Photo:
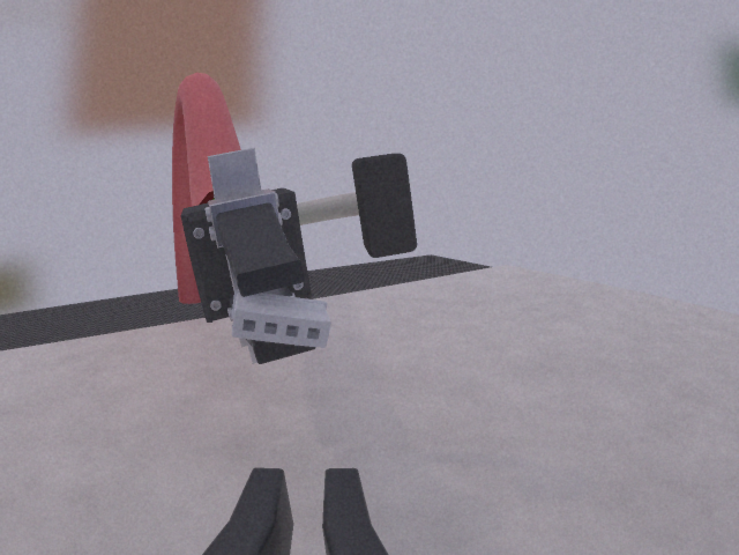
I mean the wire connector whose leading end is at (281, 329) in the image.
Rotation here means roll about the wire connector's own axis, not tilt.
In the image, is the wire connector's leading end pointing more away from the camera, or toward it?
toward
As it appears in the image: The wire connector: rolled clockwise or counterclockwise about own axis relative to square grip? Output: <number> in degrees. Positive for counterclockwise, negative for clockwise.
-20
